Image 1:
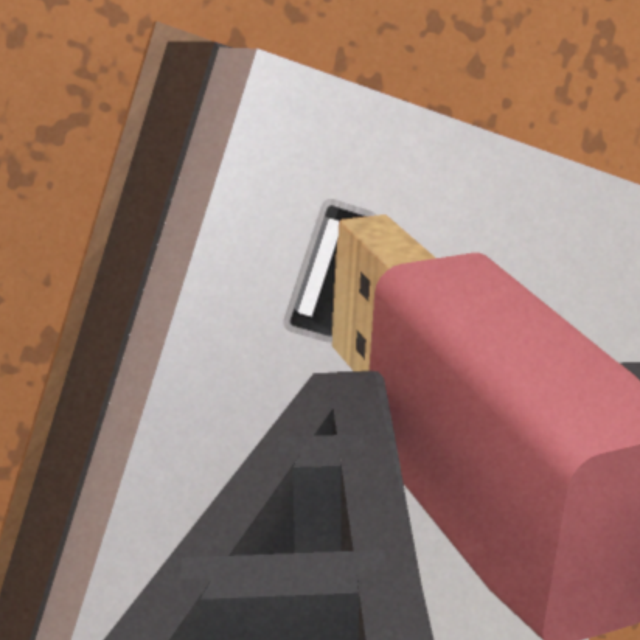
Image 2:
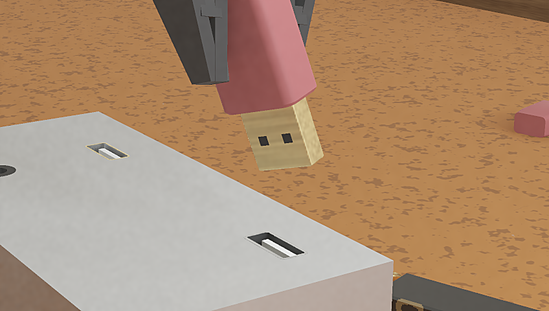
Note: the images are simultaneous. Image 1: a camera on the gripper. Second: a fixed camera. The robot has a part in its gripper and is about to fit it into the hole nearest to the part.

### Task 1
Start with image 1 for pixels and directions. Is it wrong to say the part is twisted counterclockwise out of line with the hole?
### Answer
No
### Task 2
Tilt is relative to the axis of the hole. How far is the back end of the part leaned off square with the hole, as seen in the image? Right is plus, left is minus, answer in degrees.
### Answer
10°
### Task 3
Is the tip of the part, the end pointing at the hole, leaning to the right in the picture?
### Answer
No
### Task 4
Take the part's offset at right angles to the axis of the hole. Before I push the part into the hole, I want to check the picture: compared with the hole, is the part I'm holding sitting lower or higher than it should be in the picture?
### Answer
higher
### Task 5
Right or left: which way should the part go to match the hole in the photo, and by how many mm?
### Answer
Right, 2 mm
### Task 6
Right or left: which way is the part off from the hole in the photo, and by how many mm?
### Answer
Left, 2 mm
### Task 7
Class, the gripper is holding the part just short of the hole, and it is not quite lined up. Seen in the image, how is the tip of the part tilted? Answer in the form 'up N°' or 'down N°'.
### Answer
up 15°
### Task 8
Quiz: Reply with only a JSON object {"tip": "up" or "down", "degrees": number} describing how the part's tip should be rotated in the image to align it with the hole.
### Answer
{"tip": "down", "degrees": 15}
